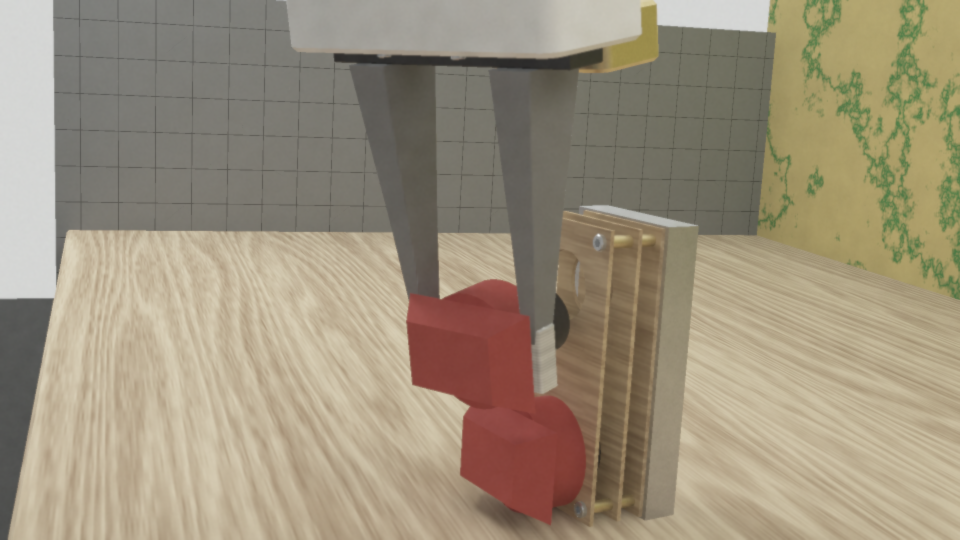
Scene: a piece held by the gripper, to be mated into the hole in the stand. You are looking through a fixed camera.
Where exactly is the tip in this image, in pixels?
[542, 317]
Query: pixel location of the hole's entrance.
[564, 284]
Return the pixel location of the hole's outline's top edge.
[561, 249]
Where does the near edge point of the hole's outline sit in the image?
[585, 282]
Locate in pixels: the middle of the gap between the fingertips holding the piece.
[483, 374]
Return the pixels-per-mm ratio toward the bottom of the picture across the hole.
2.5
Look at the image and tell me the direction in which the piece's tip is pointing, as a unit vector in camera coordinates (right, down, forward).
[0.63, -0.26, 0.73]
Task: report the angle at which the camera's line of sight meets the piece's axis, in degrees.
42°
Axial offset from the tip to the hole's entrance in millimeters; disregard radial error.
10.3 mm
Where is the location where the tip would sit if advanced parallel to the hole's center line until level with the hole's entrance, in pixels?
[563, 315]
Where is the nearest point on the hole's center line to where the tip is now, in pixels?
[543, 286]
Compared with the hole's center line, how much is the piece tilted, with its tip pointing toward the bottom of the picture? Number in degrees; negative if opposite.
-14
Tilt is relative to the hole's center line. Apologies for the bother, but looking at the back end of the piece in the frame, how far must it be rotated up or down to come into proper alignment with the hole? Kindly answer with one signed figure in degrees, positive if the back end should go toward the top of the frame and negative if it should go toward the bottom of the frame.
+14°
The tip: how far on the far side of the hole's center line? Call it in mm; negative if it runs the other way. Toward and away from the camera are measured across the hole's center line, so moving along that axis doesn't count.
2.2
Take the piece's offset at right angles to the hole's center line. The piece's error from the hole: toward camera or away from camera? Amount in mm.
Away from camera, 2.2 mm.
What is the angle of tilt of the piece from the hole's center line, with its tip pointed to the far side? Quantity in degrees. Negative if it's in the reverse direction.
16
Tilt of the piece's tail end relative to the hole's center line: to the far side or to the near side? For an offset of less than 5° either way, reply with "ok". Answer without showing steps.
near side
